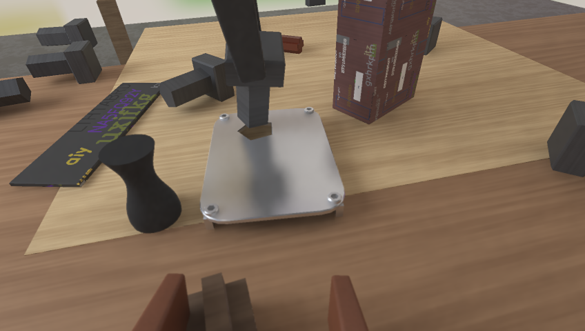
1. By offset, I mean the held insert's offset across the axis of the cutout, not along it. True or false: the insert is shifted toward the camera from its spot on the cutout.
False
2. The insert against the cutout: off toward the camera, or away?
away
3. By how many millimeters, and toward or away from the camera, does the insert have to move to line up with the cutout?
4.7 mm toward the camera.
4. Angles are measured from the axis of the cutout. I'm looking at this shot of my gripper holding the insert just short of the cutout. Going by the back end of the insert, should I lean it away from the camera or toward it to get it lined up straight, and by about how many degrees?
Away from the camera, 14°
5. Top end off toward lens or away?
toward
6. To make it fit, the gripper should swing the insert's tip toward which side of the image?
Right
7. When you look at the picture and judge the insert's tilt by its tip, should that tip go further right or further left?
The tip should go further right.
